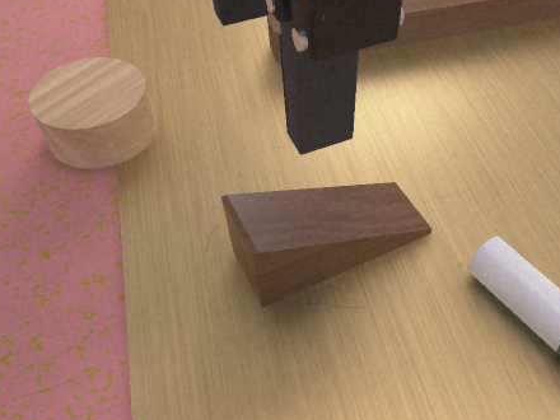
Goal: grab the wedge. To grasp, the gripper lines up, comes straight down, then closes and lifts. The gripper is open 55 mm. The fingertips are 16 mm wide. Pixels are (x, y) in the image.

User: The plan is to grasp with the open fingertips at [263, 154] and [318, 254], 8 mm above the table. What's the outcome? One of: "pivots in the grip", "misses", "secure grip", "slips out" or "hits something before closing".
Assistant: hits something before closing
